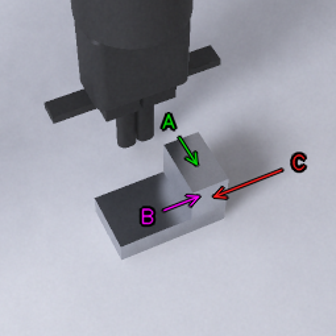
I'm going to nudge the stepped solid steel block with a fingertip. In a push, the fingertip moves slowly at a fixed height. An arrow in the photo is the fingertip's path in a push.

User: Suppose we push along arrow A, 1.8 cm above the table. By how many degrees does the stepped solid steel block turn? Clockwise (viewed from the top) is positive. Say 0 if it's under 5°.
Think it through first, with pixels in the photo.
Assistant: The push goes from [179, 137] to [196, 164].
In the photo, it goes mostly down.
The center of mass is at [173, 195].
The push's line passes right of the center of mass.
Pushing down, right of the center of mass, turns it clockwise.
Answer: 11
